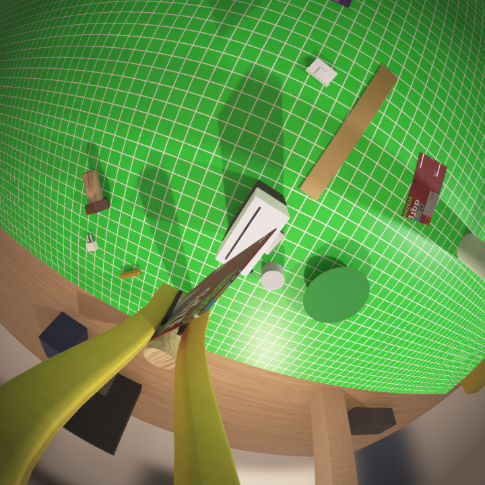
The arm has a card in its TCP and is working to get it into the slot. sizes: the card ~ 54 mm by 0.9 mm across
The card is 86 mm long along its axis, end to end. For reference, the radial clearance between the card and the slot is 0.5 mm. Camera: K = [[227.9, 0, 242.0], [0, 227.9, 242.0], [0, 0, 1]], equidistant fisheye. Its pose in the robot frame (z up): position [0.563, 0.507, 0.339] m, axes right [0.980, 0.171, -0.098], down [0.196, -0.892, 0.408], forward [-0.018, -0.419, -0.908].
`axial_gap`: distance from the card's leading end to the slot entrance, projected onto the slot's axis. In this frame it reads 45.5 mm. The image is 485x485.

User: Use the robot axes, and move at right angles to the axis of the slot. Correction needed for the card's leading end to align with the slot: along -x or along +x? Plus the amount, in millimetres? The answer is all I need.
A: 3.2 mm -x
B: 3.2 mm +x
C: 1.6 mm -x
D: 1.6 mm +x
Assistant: A

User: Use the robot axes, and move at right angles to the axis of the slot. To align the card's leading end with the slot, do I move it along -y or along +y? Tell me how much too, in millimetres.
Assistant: 7.4 mm -y

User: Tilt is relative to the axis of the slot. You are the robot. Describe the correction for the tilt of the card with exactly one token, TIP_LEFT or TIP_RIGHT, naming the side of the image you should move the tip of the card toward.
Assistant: TIP_LEFT

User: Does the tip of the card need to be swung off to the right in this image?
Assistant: No.

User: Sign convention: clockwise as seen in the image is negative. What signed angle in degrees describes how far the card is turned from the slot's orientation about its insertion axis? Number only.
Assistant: -18

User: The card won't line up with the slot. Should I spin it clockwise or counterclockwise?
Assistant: Spin it 18° counterclockwise.

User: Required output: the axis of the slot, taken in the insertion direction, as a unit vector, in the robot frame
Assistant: [0.00, 0.00, -1.00]

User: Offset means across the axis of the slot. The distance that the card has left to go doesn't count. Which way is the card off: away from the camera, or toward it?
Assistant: toward

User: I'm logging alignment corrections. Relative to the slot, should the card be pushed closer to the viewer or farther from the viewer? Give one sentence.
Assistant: It should be pushed farther from the viewer.

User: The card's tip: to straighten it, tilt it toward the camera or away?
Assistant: Toward, by 4°.

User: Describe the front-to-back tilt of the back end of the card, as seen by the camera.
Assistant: Leaning toward the camera

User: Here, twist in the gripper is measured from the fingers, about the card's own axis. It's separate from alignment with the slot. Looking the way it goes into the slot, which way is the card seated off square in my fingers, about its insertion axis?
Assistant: Clockwise

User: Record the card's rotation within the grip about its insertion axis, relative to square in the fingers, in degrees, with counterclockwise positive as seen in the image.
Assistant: -18°

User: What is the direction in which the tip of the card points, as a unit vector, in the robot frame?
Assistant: [0.25, -0.08, -0.97]

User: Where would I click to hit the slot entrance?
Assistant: (241, 234)

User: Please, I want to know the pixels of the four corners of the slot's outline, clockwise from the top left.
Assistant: (258, 206), (261, 208), (226, 259), (224, 258)

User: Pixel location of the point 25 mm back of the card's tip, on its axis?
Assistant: (225, 267)

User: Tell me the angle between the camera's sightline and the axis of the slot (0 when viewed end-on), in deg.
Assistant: 23

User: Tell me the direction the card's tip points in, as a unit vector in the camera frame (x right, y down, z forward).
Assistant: [0.32, -0.28, 0.91]

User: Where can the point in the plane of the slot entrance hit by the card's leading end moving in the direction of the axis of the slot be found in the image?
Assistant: (247, 226)

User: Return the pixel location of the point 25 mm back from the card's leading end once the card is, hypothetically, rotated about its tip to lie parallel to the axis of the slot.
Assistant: (236, 274)
